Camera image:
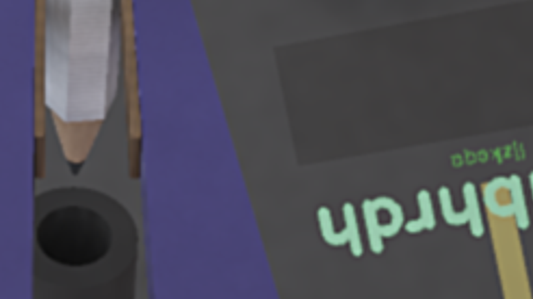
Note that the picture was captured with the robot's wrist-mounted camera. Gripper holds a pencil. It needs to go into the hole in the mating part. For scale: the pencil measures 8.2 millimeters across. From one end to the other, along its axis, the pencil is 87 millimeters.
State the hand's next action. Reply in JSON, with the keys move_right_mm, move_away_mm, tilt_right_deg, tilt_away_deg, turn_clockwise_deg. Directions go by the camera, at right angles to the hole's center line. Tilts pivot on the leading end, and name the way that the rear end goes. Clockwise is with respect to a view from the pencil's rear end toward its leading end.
{"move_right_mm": 0.1, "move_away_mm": 0.0, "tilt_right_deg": -1, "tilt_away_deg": 0, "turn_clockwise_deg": 0}
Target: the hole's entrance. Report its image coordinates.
(74, 235)
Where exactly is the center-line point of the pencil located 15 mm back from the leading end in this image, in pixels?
(80, 75)
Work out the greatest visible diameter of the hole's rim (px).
76 px
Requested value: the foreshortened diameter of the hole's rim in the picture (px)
60 px
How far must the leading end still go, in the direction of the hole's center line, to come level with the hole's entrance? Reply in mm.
10.6 mm
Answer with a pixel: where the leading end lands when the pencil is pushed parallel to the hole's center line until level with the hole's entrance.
(73, 235)
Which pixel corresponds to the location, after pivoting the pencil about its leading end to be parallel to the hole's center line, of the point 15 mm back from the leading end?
(77, 75)
